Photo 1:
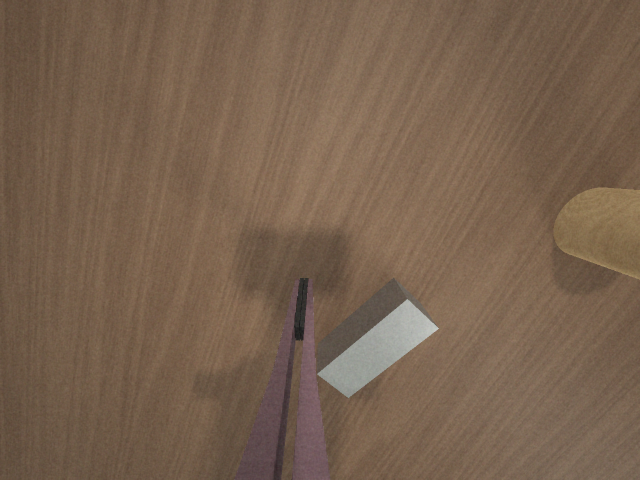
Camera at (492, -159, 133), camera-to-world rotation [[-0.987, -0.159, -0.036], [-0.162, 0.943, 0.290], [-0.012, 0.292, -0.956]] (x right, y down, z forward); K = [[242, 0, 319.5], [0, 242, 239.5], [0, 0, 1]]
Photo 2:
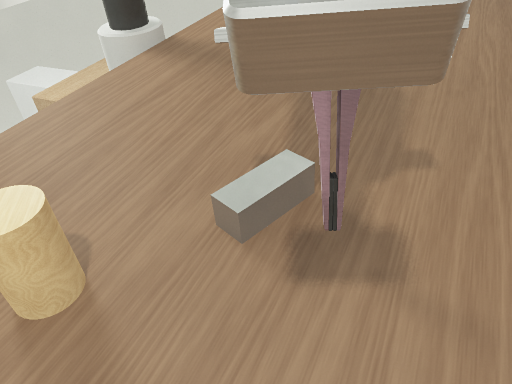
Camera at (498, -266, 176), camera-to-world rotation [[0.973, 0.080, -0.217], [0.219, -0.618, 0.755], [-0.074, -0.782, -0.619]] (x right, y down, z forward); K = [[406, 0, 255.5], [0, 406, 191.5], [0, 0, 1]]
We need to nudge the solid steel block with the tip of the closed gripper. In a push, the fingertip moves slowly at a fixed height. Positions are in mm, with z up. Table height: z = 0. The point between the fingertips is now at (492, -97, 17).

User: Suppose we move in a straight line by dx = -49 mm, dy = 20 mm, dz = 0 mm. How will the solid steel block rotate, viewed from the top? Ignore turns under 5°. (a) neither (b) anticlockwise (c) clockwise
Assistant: c

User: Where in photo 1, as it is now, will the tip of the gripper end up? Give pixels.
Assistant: (385, 329)

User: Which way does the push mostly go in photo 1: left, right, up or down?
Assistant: right

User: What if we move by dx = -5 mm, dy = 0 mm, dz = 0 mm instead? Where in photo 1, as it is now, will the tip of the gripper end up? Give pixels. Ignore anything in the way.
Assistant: (314, 286)
